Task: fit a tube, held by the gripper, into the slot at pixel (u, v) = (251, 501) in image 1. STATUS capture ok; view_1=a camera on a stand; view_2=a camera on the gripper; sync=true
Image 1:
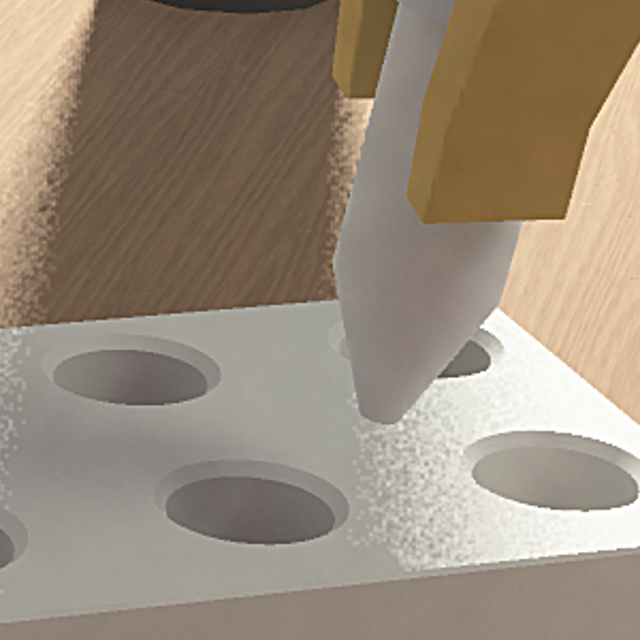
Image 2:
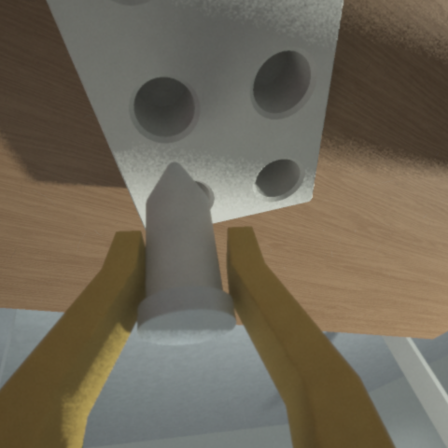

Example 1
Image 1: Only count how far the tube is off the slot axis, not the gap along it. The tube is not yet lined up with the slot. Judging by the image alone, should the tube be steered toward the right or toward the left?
Toward the left
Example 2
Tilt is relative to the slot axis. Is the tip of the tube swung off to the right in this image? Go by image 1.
No.
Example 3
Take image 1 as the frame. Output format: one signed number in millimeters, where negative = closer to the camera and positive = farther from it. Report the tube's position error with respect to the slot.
6.8
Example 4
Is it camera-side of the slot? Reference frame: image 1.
No.
